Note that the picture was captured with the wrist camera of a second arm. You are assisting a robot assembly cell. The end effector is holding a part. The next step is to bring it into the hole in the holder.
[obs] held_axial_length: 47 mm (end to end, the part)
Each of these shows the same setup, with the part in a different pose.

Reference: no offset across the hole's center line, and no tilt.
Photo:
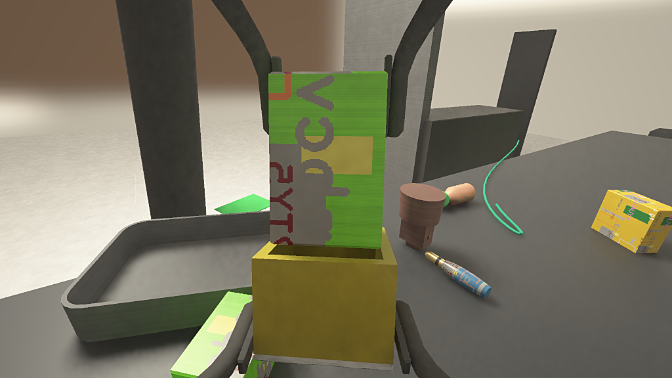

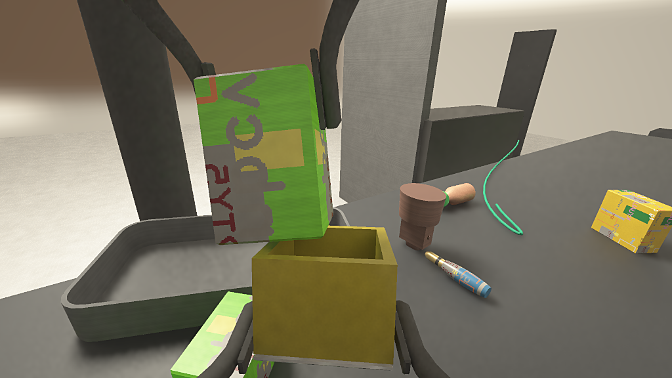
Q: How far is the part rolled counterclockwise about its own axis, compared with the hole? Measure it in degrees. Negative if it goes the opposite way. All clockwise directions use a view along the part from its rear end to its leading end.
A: 0.0
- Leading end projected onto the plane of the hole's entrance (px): x=283, y=238
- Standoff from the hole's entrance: 3.1 mm

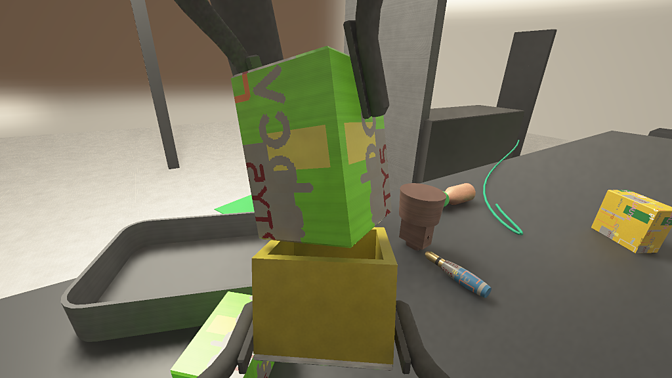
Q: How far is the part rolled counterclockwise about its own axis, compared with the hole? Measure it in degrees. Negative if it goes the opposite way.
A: -24.6
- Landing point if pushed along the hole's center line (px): x=329, y=242
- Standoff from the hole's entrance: 5.6 mm

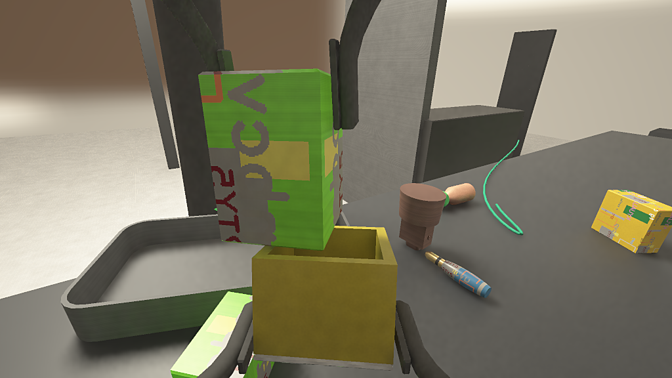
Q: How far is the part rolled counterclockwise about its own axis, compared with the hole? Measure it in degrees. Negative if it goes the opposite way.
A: -6.1
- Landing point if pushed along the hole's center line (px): x=289, y=237
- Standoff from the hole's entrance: 4.3 mm
